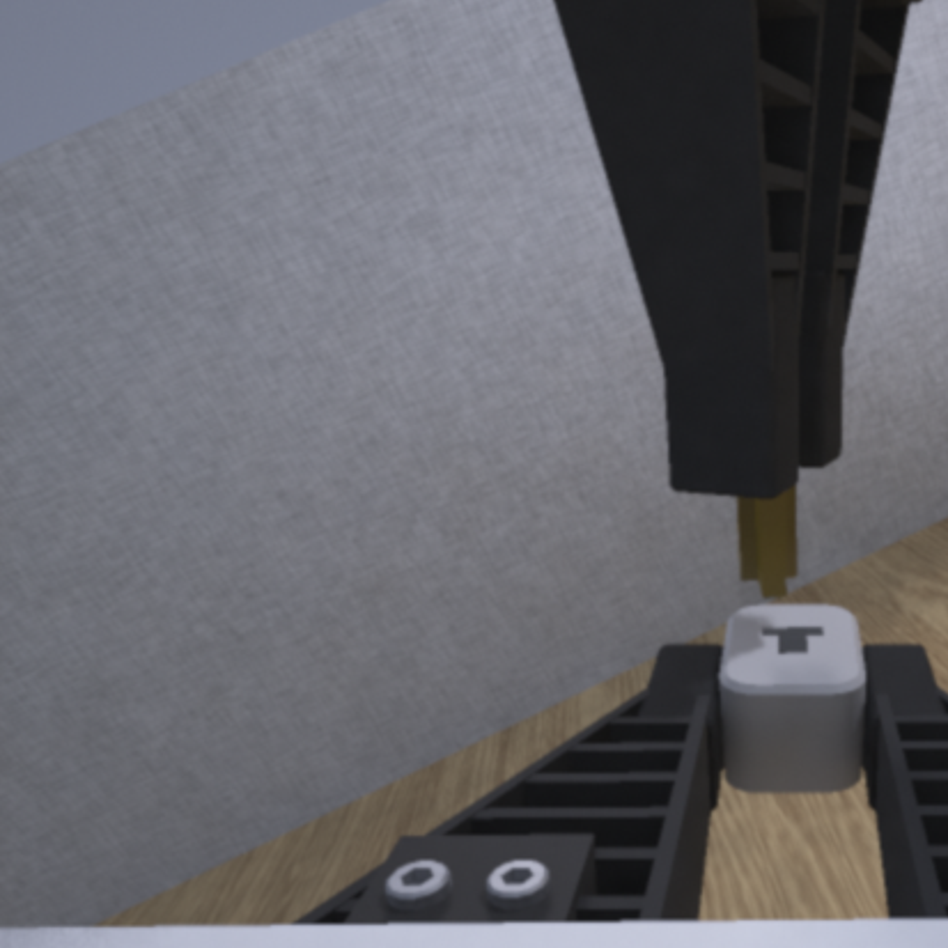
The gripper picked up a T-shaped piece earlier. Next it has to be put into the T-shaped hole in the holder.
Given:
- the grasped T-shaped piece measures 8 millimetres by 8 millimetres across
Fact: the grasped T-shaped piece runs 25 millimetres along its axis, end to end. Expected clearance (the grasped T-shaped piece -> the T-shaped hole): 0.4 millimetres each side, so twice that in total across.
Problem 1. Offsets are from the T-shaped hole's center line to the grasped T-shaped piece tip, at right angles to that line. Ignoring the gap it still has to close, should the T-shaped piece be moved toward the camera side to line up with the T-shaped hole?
Yes
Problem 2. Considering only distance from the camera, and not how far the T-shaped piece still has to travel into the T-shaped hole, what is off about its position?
It is too far from the camera
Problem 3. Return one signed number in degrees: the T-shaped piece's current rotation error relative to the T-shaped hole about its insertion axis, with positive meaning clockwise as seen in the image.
-9
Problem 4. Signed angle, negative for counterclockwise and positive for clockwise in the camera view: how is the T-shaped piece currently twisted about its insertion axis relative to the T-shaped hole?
-9°
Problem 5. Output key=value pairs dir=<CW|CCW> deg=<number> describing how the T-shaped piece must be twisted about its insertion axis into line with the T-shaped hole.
dir=CW deg=9
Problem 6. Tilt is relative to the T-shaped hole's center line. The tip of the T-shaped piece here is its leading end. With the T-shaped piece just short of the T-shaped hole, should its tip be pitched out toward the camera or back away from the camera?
Out toward the camera
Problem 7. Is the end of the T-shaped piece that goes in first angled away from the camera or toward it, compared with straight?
away
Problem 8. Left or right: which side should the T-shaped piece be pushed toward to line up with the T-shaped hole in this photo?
right
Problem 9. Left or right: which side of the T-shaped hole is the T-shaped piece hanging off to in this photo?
left
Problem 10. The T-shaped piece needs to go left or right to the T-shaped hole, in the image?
Right
